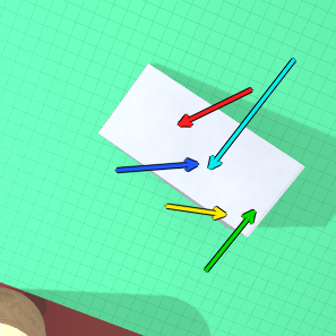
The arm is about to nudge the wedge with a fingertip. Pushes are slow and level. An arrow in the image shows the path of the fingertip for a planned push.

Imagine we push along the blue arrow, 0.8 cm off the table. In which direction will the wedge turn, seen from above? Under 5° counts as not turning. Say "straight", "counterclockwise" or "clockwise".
clockwise
